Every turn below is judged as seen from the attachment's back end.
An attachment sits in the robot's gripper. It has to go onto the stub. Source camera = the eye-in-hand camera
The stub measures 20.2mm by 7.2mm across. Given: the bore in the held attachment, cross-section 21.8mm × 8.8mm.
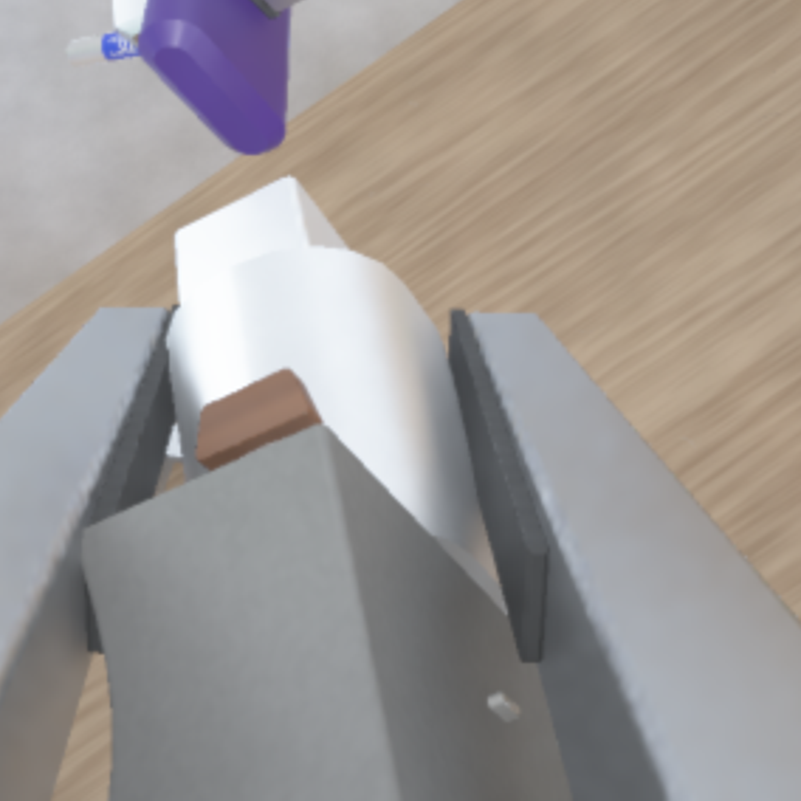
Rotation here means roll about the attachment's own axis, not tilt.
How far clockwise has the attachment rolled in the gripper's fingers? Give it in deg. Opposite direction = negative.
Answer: -28
